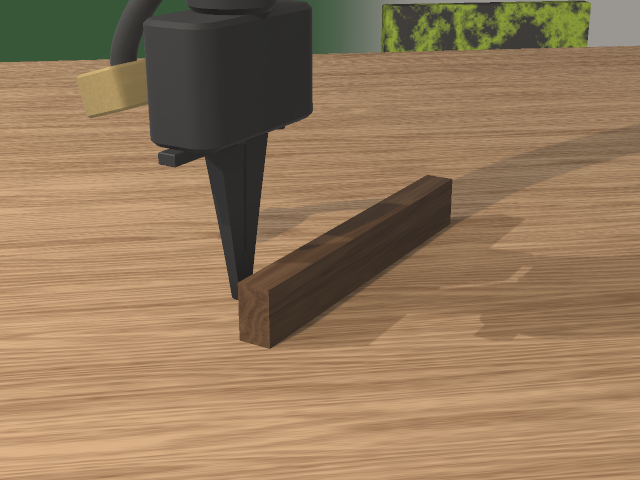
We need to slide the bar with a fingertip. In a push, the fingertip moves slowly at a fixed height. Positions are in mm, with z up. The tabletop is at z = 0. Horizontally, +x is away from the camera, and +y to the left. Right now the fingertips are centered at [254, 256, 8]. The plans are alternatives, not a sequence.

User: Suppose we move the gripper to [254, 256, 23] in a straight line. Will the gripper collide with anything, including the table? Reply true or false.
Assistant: false

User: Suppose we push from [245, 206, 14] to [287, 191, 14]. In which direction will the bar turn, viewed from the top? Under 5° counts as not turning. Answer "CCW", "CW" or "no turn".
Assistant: no turn

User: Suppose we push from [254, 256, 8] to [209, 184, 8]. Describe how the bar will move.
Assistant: It slides, and turns counterclockwise by about 30° (seen from above).
